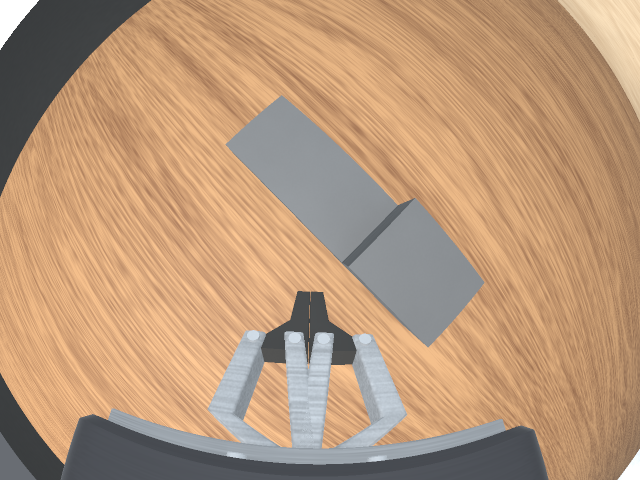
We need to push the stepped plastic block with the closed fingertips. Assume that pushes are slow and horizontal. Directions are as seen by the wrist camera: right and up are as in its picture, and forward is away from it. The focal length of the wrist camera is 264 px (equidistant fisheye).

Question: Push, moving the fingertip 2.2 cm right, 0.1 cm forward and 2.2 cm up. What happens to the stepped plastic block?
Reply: It slides along with almost no turn.

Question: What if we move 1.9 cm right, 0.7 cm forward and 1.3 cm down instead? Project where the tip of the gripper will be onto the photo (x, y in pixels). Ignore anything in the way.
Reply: [349, 323]
